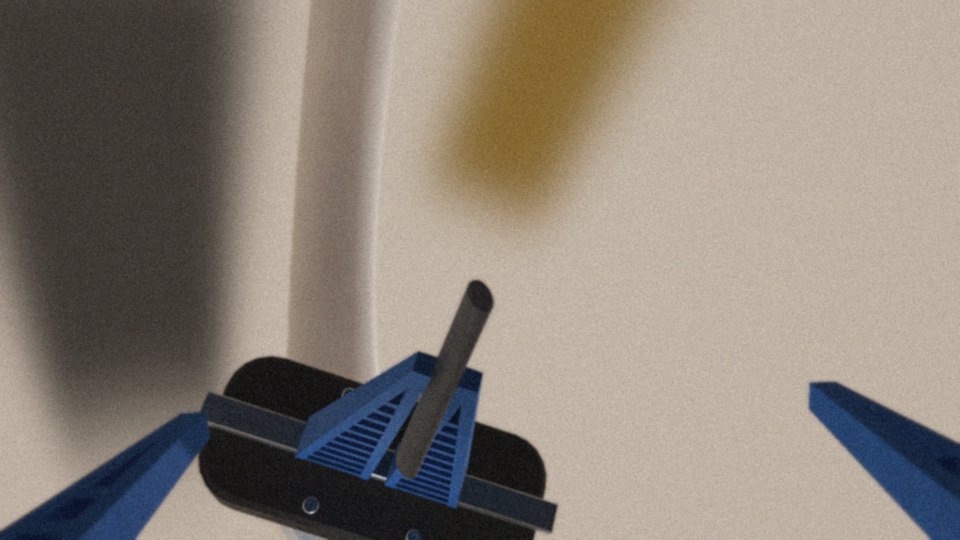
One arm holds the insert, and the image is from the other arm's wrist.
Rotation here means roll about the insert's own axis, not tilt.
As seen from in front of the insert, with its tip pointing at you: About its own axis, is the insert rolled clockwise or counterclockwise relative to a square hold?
counterclockwise
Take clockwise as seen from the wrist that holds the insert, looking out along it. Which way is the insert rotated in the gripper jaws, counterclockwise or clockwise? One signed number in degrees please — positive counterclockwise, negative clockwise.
-18
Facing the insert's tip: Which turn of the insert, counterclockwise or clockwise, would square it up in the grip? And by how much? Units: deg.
clockwise, 18°
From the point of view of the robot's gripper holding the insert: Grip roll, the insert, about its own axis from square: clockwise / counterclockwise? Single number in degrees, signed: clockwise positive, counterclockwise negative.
18
